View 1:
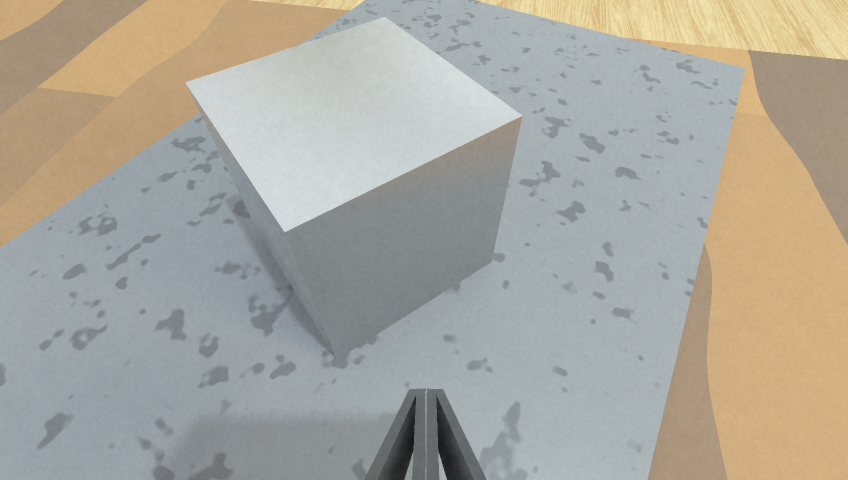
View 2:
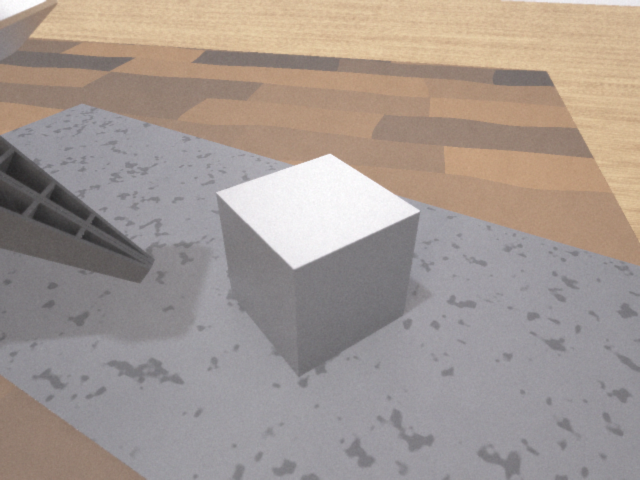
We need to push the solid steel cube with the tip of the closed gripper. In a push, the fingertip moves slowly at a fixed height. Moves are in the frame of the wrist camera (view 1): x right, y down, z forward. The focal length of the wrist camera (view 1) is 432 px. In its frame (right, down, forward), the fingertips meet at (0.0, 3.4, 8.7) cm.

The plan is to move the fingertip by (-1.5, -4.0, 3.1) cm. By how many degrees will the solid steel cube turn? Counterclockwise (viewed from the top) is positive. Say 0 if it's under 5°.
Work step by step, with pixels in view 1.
The push goes from (426, 411) to (370, 219).
In view 1, it goes mostly up.
The center of mass is at (361, 185). Projected to the push's height, it's at (357, 163).
The push's line passes through the center of mass.
Pushing up, through the center of mass, slides it with almost no turn.
Answer: 0
